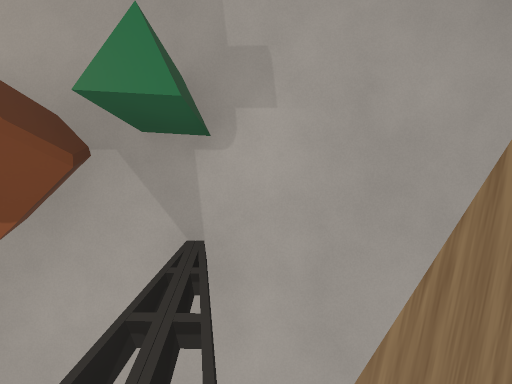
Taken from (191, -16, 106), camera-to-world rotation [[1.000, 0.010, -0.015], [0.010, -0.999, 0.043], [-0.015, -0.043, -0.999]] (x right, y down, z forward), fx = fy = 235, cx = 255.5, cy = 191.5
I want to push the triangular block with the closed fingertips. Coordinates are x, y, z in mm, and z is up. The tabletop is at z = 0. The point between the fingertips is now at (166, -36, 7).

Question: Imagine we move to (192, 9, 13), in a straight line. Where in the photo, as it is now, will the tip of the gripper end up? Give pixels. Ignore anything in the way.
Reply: (260, 138)

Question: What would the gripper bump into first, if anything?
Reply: Nothing
